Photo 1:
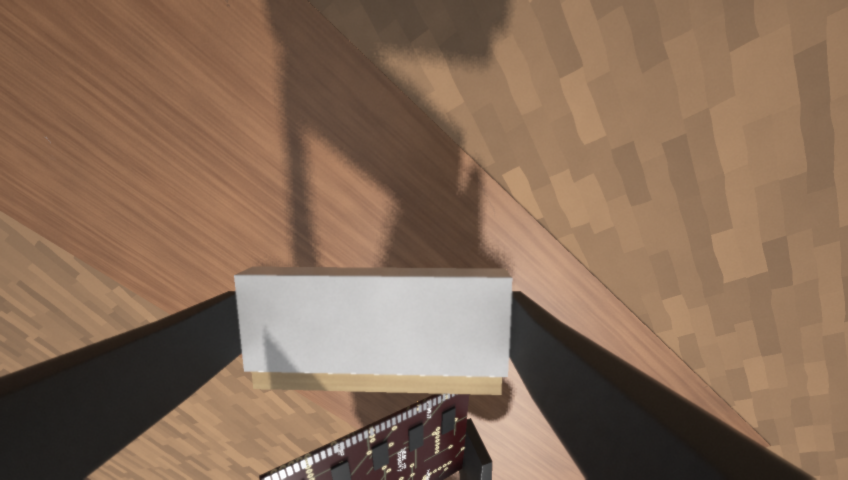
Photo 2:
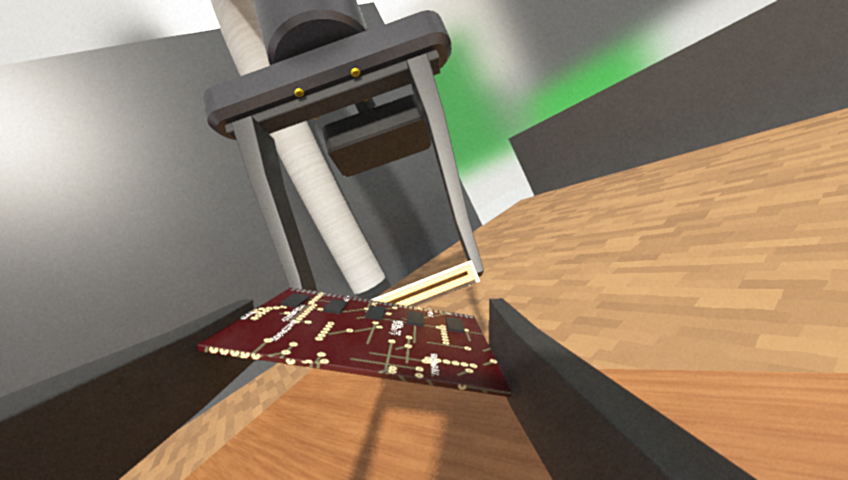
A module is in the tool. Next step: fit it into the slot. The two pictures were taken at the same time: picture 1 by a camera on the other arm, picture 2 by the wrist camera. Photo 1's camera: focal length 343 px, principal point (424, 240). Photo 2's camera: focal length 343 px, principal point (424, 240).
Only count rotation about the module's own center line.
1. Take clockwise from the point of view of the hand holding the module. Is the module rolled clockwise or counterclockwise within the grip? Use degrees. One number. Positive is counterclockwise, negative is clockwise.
-9

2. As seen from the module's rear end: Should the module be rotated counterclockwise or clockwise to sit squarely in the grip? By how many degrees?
9 degrees counterclockwise

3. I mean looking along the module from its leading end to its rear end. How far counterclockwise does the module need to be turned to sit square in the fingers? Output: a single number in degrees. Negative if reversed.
-9

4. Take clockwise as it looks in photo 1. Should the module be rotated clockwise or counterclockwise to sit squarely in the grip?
Clockwise
